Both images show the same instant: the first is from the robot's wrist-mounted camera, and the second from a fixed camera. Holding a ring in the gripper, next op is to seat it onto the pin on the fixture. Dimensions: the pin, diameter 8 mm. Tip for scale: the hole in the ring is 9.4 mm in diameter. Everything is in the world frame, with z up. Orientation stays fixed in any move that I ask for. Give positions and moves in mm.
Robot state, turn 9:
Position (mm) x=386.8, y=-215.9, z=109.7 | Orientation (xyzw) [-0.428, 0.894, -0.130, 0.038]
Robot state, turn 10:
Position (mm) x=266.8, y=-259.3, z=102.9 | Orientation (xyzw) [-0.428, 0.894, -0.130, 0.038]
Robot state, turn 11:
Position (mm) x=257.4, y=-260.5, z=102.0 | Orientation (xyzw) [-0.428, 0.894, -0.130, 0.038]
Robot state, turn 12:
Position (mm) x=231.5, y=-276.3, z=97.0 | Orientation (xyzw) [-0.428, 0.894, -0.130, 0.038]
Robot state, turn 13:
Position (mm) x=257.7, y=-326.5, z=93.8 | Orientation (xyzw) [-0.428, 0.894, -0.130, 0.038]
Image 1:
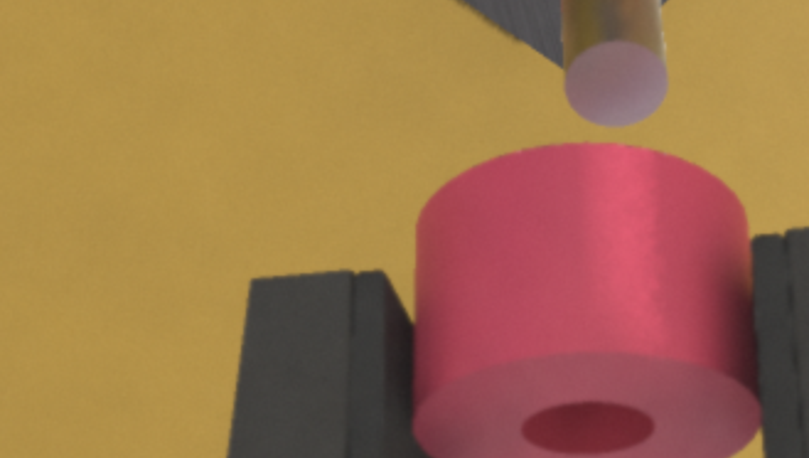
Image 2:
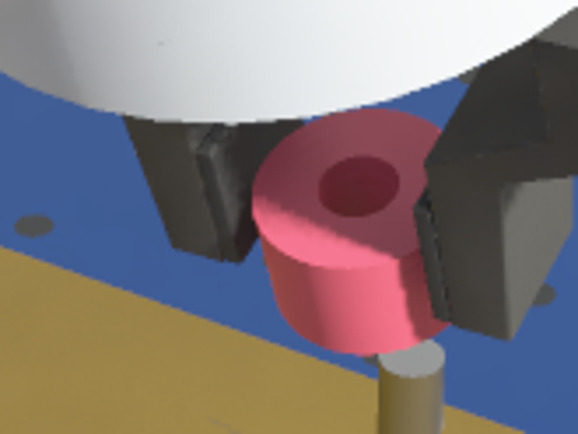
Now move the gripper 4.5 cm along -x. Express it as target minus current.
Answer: x=-45.0, y=0.0, z=0.0
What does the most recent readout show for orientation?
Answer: [-0.428, 0.894, -0.130, 0.038]
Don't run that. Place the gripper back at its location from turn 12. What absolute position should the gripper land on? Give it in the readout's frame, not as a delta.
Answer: x=231.5, y=-276.3, z=97.0
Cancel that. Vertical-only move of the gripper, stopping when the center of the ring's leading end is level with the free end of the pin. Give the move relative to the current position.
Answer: x=0.0, y=0.0, z=-12.8
